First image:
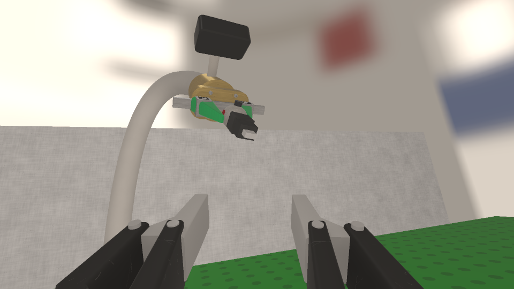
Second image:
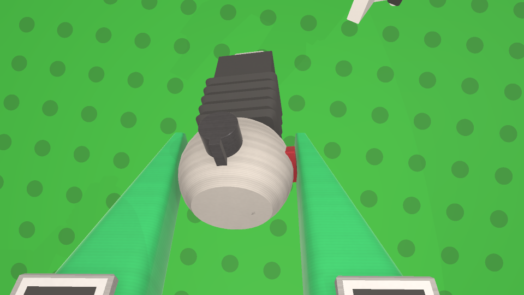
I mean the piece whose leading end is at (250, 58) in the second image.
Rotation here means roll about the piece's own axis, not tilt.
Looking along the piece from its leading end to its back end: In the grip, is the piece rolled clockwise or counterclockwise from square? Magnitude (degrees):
clockwise, 8 deg

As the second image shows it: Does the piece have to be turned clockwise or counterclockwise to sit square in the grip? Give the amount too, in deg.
clockwise, 8 deg

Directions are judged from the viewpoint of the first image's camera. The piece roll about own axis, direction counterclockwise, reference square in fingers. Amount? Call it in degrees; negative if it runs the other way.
-8

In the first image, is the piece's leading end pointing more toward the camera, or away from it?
toward

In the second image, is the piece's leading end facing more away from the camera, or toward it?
away
